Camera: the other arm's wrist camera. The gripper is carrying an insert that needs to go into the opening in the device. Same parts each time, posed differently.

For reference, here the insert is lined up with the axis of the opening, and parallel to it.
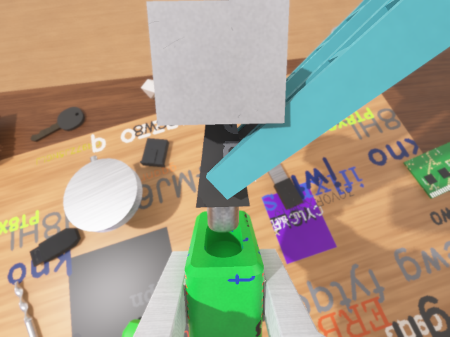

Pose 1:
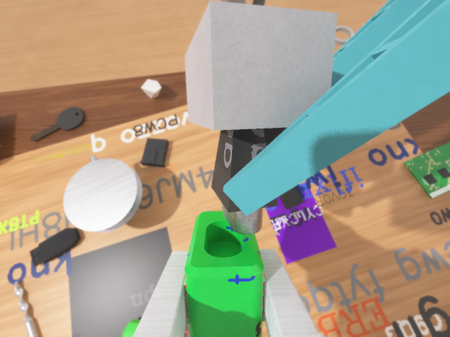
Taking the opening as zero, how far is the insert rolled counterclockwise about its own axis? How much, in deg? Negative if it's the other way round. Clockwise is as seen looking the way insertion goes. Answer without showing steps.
14
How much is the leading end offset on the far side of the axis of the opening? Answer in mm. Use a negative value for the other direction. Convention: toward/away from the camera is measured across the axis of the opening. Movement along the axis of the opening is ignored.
0.3
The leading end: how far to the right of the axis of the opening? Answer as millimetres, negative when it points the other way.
6.2
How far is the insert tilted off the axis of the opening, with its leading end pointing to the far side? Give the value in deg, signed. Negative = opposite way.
0
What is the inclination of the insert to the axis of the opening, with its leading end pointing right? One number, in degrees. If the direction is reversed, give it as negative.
0

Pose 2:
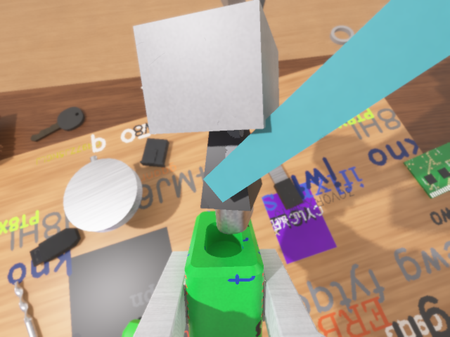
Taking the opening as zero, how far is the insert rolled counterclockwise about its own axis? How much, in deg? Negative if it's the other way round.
-18
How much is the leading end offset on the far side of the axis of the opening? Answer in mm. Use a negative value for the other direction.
0.8
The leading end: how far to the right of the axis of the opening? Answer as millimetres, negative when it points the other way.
4.7
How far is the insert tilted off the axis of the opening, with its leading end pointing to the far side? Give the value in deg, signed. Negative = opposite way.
0
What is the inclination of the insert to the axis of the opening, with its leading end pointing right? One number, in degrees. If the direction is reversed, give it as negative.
3

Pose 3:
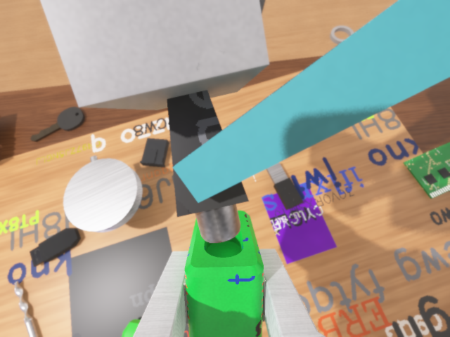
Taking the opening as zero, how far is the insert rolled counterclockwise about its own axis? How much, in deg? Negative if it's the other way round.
2
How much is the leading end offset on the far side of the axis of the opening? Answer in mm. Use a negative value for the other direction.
-16.9
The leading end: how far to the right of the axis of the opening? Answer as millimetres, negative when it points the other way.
-0.8
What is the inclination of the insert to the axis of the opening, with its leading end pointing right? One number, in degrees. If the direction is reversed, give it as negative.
11

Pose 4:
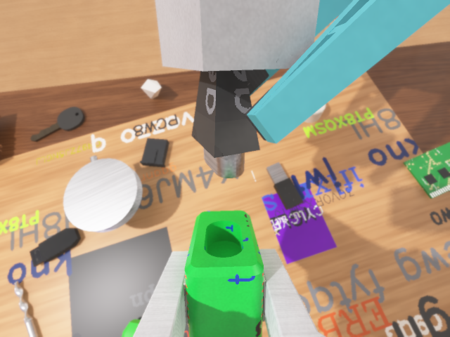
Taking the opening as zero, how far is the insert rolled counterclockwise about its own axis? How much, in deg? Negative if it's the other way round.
22
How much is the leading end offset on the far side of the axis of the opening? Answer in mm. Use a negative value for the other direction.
8.5
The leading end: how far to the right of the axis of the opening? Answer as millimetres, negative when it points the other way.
0.4
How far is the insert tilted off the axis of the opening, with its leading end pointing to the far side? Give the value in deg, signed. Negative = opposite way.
11
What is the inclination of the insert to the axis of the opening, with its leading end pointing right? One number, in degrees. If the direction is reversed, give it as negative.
0

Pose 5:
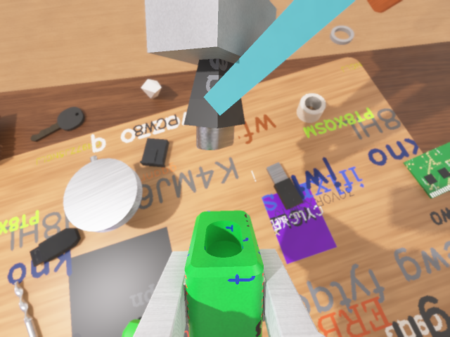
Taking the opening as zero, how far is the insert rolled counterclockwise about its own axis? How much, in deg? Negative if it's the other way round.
-31
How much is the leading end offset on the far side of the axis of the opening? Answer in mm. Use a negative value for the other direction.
25.6
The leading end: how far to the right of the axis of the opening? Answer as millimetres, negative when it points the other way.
-2.1
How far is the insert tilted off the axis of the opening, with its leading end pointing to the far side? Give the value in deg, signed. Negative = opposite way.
2
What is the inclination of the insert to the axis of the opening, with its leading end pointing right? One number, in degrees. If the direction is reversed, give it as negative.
-3
